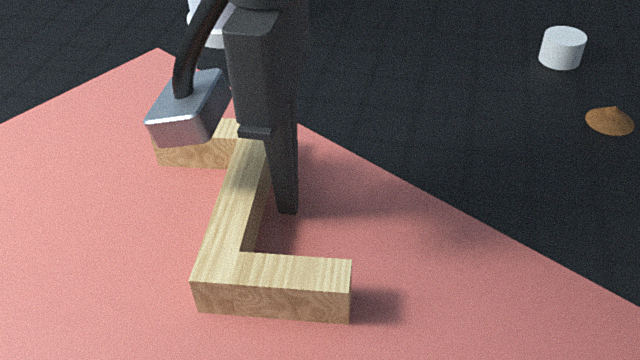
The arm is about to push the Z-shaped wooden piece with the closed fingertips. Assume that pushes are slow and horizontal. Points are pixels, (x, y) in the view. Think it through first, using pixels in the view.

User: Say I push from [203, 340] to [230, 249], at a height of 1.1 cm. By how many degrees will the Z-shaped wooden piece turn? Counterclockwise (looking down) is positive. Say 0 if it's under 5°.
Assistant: Center of mass: [241, 206]
The line of the push goes through the center of mass.
That leaves almost no lever to turn it.
Answer: 0
